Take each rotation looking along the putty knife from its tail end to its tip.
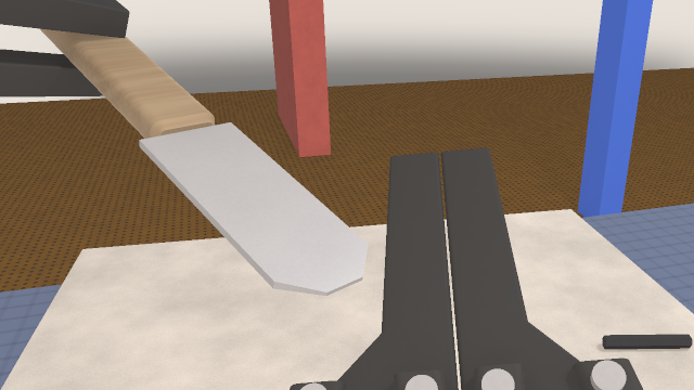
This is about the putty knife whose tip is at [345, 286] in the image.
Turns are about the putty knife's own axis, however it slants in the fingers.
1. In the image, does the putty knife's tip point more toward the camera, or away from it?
toward
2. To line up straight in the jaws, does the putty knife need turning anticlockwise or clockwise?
anticlockwise
